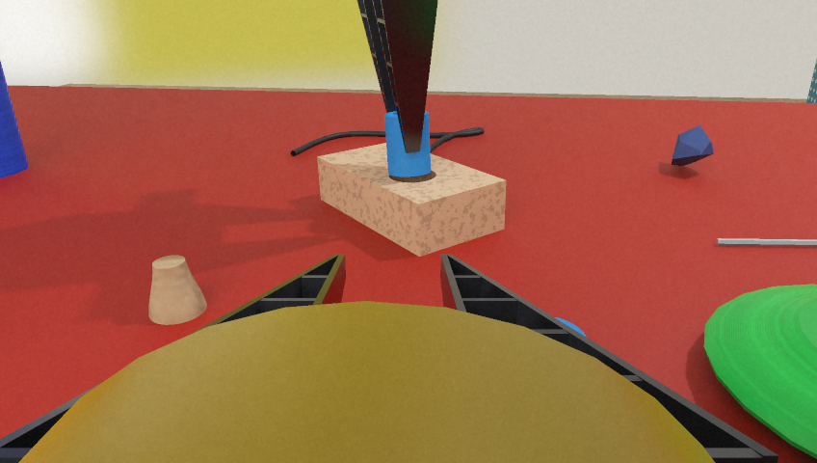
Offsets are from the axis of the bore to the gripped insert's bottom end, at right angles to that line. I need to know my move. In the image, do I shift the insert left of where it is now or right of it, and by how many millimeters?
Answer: Right of it, 1.4 mm

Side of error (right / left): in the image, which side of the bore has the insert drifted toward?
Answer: Left

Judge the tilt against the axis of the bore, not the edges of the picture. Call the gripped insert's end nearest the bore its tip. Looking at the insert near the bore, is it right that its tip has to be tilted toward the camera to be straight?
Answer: No
